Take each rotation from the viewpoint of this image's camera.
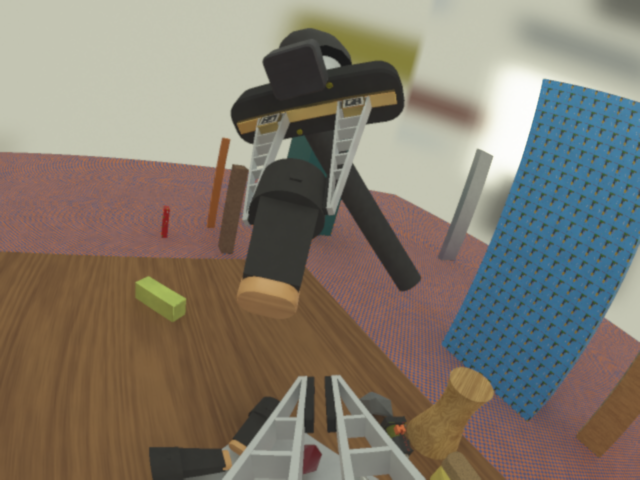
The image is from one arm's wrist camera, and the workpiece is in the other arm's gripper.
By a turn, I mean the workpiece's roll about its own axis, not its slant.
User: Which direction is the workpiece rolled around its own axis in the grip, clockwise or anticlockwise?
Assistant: Clockwise
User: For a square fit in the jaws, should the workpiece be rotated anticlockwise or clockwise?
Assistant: Anticlockwise
